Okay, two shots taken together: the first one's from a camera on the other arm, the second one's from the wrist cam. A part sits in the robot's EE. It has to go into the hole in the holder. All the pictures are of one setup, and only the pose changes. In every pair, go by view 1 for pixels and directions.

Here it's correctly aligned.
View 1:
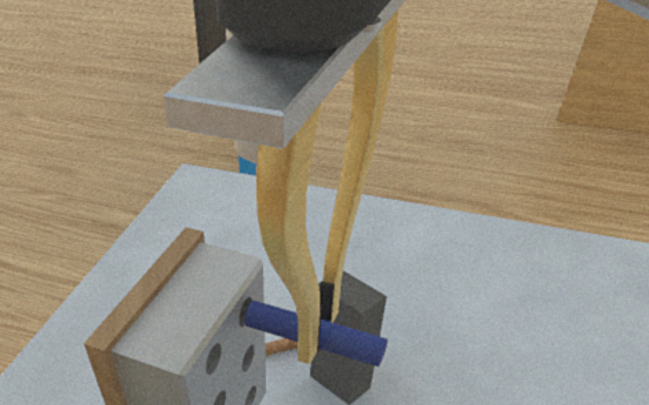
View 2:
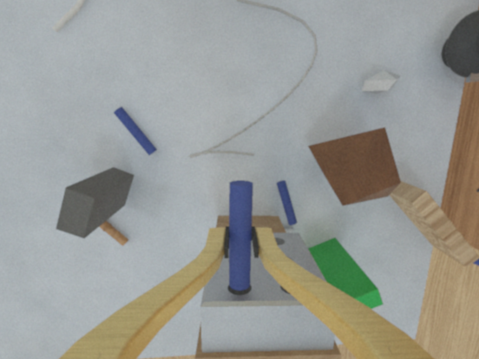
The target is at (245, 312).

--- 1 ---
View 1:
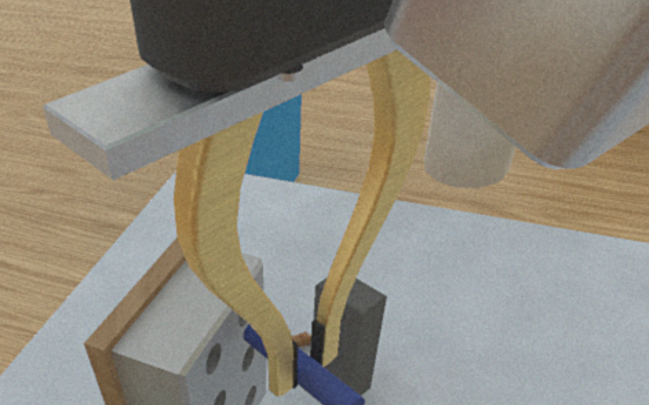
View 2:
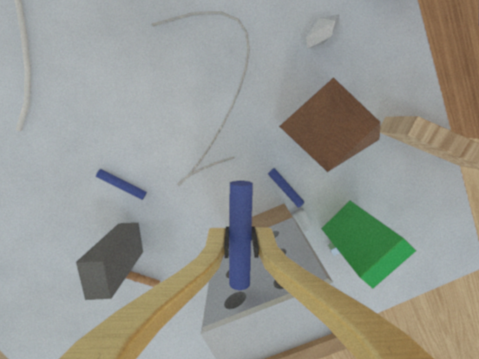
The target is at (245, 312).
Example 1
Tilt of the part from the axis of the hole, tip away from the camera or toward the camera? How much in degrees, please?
17° away
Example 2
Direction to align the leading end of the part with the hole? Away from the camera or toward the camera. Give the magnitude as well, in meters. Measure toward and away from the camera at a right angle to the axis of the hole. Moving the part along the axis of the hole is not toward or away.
0.001 m away
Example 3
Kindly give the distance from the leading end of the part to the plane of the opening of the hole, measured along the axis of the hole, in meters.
0.005

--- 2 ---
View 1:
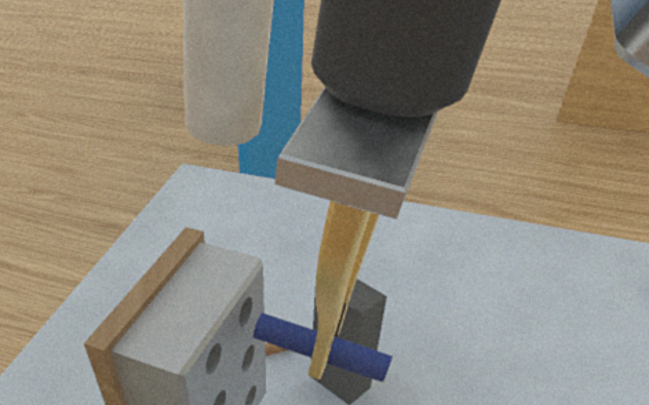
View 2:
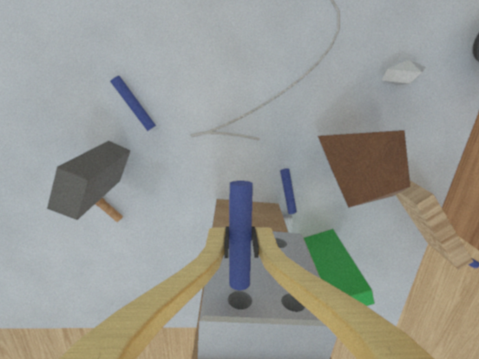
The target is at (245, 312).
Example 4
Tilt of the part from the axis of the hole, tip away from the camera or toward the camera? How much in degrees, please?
8° toward
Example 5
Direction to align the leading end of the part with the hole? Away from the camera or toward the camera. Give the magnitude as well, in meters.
0.004 m toward
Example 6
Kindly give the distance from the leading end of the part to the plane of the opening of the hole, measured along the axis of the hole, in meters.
0.004

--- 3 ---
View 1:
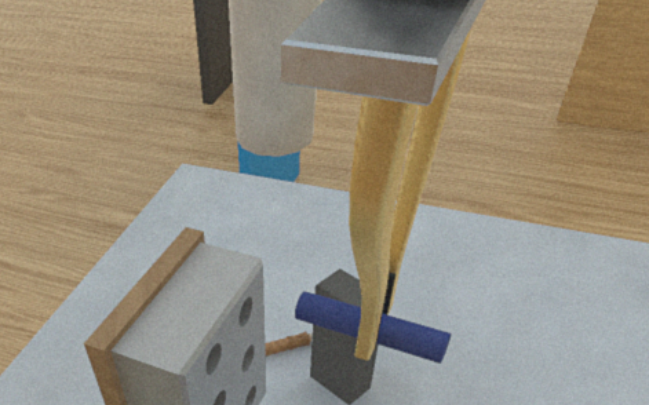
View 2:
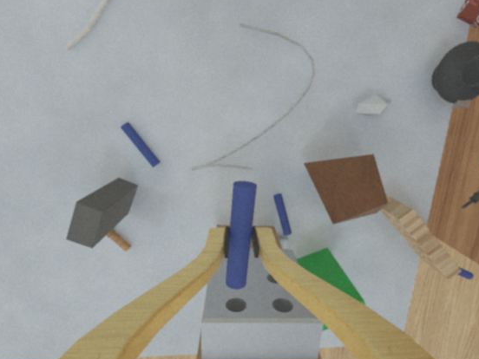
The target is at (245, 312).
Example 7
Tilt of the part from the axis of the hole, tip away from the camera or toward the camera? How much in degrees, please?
3° away
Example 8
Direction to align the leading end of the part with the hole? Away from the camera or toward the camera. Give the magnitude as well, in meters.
0.006 m away
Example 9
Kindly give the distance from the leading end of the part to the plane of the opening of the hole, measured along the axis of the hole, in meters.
0.020

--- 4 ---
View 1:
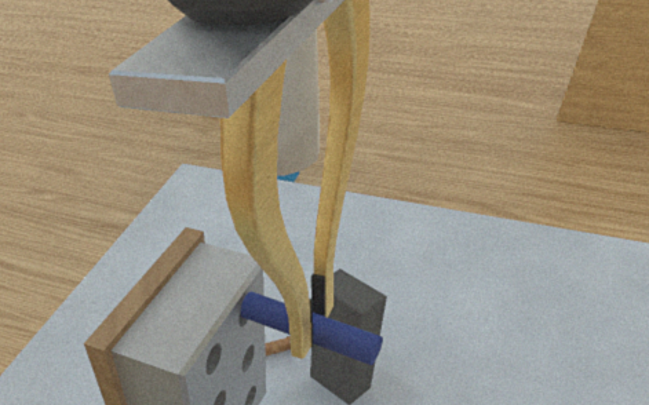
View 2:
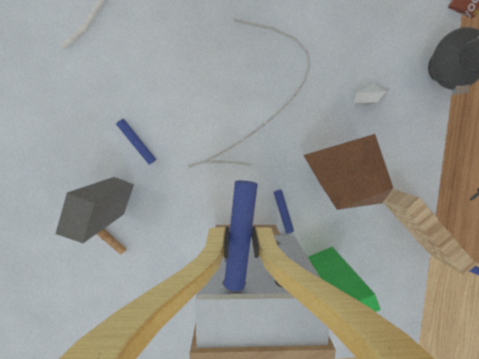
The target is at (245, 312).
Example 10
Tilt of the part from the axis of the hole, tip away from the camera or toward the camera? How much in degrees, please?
5° away
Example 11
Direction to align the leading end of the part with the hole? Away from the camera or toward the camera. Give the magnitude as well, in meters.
0.003 m away
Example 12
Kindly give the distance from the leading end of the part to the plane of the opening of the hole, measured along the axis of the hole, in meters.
0.001
